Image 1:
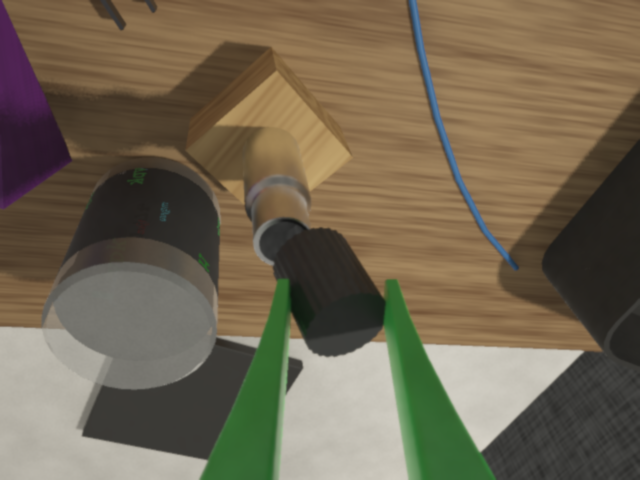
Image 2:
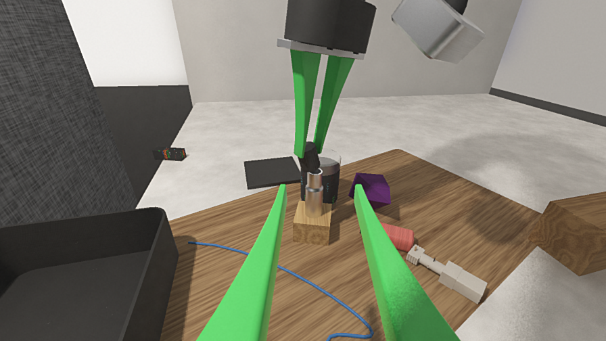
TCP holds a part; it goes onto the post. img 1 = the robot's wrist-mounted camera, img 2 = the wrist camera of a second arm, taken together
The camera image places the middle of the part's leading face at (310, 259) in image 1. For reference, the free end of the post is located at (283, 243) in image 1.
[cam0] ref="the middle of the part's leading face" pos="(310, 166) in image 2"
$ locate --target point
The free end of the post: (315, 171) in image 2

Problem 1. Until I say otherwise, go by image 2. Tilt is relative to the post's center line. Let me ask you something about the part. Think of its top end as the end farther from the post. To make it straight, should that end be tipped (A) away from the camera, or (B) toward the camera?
A

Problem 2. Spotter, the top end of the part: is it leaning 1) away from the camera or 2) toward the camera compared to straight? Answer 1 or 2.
2

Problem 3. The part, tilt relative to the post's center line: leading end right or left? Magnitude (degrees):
right, 15 degrees

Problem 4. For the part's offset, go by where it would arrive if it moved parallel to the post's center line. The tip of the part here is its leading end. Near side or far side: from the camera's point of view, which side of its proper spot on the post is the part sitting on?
Near side

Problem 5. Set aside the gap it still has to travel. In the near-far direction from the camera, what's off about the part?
It's too near the camera.
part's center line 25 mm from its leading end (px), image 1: (347, 326)
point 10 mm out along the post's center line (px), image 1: (286, 264)
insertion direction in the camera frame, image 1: [-0.13, -0.55, 0.83]
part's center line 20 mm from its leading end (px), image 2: (306, 150)
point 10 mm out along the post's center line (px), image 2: (315, 163)
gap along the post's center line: 8.2 mm
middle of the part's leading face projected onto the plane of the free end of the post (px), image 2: (310, 172)
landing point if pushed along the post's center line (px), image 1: (307, 242)

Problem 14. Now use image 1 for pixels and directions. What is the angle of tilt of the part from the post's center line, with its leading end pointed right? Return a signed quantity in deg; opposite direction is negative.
-13

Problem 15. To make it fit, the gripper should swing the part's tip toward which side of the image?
Right
